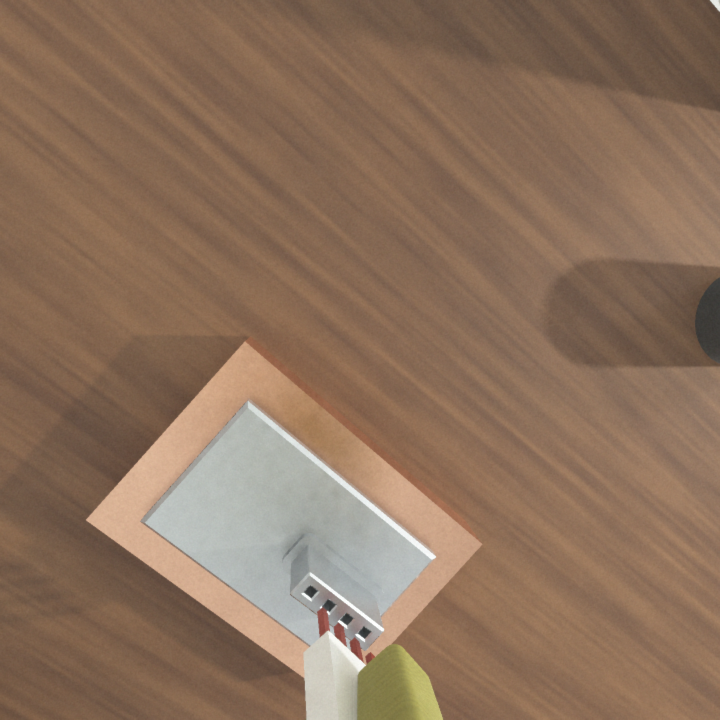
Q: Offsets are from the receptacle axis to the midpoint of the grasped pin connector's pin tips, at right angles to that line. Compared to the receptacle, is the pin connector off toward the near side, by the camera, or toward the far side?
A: Toward the far side, 4.0 mm.

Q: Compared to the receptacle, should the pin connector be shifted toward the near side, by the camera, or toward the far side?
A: Toward the near side, 4.0 mm.

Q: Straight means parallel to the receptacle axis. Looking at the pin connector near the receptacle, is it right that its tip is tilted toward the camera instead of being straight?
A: Yes

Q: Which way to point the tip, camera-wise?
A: Away from the camera.

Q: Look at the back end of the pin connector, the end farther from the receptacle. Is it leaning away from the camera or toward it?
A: Away

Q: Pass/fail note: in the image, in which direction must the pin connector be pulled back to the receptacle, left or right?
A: Left

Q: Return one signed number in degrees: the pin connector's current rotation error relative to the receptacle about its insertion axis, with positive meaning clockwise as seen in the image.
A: 6.5
